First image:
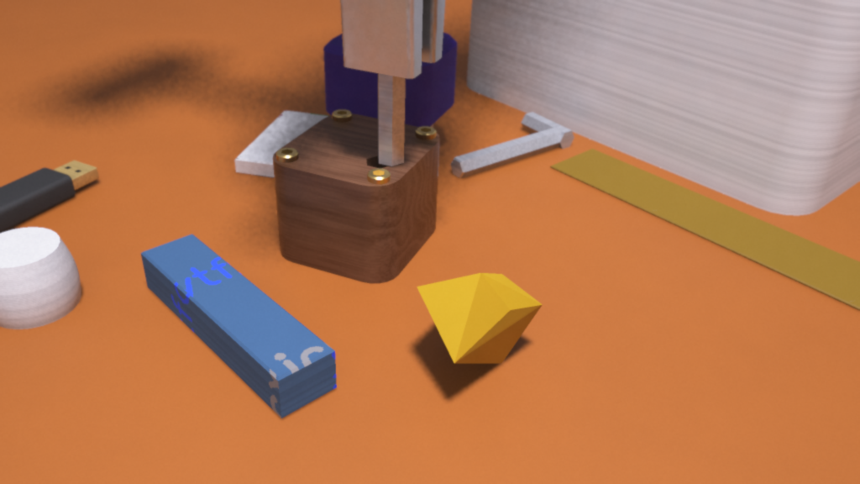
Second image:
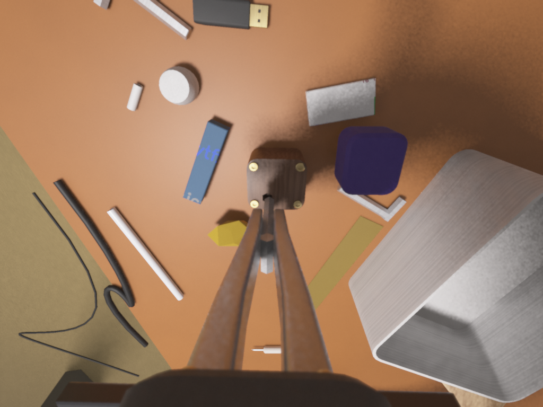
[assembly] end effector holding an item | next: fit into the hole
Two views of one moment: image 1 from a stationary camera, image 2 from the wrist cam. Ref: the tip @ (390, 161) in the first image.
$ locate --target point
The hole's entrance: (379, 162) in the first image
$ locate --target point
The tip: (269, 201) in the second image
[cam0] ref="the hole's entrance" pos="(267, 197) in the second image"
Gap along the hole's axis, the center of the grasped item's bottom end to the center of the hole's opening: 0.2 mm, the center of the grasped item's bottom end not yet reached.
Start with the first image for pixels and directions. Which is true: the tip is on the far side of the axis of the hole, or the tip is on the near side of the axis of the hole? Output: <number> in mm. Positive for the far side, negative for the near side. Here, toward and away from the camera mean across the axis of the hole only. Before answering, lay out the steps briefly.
The first image: tip at (390, 161), hole at (379, 162)
The second image: tip at (269, 201), hole at (267, 197)
Let g be the gap along the axis, d the offset away from the first image's camera, and s the offset to the right in the first image
s ≈ 3.4 mm
In the first image it looks 0.2 mm out along the axis: 0.9 g + 0.44 d = 0.2
In the second image it looks 1.8 mm across the axis (right is positive): 0.87 d + 0.49 s = 1.8
Solving: g = 0.1 mm, d = 0.2 mm
=> 0.2
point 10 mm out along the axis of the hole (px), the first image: (379, 131)
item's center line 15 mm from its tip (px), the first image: (391, 115)
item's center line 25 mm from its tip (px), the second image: (268, 217)
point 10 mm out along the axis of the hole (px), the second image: (266, 203)
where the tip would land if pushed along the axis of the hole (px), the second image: (269, 201)
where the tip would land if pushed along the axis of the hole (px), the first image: (390, 161)
